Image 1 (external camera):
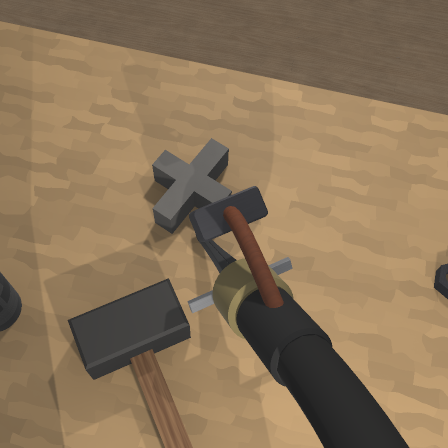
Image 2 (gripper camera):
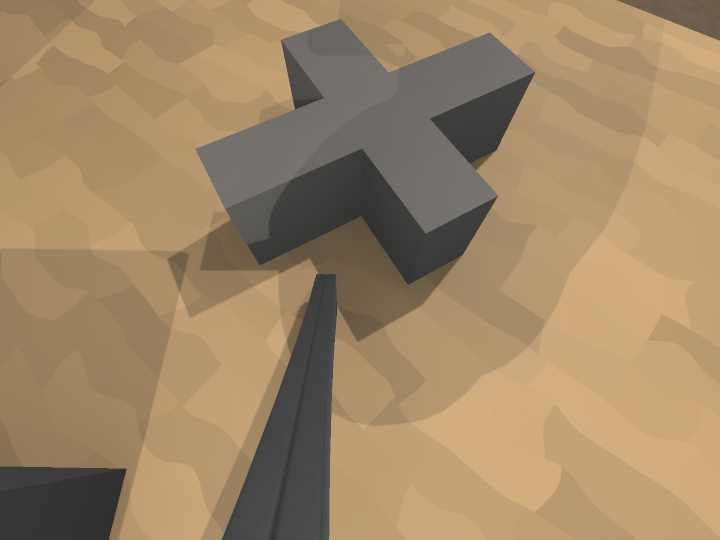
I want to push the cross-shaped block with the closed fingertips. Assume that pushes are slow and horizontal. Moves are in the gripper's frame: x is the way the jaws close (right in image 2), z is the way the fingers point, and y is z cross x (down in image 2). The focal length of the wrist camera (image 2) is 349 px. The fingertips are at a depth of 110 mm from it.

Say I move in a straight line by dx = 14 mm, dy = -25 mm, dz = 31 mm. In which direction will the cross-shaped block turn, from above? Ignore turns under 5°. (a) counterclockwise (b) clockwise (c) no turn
c

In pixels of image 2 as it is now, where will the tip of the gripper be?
(369, 187)

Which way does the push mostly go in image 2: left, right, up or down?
up

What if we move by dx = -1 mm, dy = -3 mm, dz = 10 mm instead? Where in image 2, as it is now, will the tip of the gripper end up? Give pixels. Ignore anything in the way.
(327, 268)
